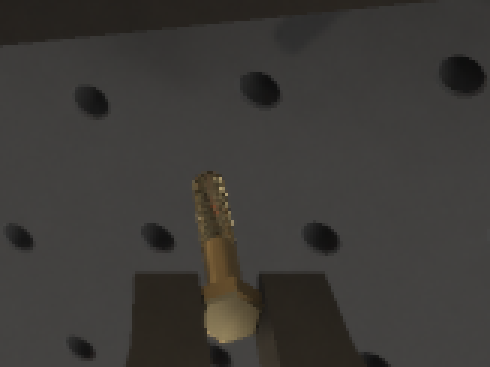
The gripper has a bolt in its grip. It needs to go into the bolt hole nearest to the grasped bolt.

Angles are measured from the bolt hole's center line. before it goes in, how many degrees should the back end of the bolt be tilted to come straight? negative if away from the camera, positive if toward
-21°
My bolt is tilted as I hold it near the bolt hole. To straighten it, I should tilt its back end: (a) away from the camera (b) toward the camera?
a
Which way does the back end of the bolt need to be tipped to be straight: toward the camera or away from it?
The back end needs to be tipped away from the camera.
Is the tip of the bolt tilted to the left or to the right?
The tip is tilted to the left.
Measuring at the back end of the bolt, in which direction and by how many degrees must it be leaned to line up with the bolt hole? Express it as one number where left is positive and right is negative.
+21°
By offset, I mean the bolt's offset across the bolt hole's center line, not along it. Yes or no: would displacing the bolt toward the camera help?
Yes
